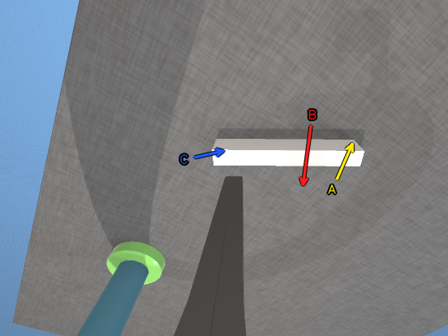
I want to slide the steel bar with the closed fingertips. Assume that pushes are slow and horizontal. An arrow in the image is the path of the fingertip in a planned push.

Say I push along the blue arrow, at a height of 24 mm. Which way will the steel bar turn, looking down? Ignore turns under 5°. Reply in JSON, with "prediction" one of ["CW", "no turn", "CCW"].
{"prediction": "no turn"}
